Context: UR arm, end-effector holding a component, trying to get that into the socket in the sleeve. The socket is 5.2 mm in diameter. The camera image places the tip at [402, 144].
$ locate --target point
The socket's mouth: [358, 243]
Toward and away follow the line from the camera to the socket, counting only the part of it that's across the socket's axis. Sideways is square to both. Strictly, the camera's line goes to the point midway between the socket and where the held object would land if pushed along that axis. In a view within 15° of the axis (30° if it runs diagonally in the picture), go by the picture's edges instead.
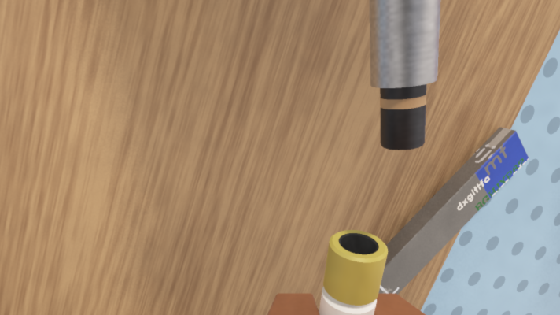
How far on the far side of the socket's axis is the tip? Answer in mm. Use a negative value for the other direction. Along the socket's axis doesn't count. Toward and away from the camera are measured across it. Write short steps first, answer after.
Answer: Tip at [402, 144], socket at [358, 243]
Gap along the axis ≈ 17.0 mm
Pushed straight in, it lands at [376, 264]
Its miss has a component of 16.4 px toward the camera
Scale that way ≈ 3.85 px/mm
Offset = 16.4 / 3.85 = 4.3 mm
Answer: -4.3
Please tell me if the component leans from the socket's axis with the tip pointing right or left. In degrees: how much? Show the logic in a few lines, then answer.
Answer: Tip at [402, 144]
10 mm back along its center line: [403, 54]
If it were straight, that would be at [421, 54]
The difference has a component of 18.1 px left
At about 10.1 px/mm, that's 18.1 / 10.1 = 1.8 mm
Its tail end leans asin(1.8 / 10) = 10° that way, so its tip points right
Answer: Right, 10°
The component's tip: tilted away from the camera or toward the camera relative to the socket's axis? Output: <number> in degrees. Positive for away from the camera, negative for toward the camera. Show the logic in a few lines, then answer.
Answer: If it were straight, the component would be seen about 72° from end-on
It's seen about 74° from end-on
Its tail end leans 74 - 72 = 2° away from the camera, so its tip points toward the camera
Answer: -2
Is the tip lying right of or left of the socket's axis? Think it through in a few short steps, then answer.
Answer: Tip at [402, 144], socket at [358, 243]
Gap along the axis ≈ 17.0 mm
Pushed straight in, it lands at [376, 264]
Its miss has a component of 21.5 px right
Scale that way ≈ 7.53 px/mm
Offset = 21.5 / 7.53 = 2.9 mm
Answer: Right
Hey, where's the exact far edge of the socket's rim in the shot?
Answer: [360, 234]
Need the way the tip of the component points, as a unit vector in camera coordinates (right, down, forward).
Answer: [0.14, 0.92, 0.37]
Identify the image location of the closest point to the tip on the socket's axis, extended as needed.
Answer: [379, 130]
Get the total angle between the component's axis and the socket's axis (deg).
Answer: 10°
